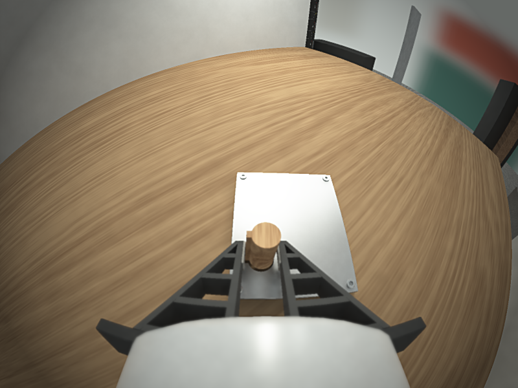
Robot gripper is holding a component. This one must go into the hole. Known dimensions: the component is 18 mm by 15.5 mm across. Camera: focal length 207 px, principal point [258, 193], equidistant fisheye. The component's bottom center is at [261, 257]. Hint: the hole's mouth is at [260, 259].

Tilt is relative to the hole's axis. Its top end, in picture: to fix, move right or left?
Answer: left

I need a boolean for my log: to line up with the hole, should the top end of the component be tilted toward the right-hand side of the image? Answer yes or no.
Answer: no

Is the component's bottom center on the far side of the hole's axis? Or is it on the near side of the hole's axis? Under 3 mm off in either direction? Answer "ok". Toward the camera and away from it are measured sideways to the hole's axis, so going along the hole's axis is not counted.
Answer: ok

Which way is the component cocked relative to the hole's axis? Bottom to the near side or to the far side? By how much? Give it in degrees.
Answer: 2° to the near side
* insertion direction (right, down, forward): [-0.03, 0.63, 0.77]
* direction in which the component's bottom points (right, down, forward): [-0.07, 0.65, 0.75]
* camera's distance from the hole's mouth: 13.4 cm
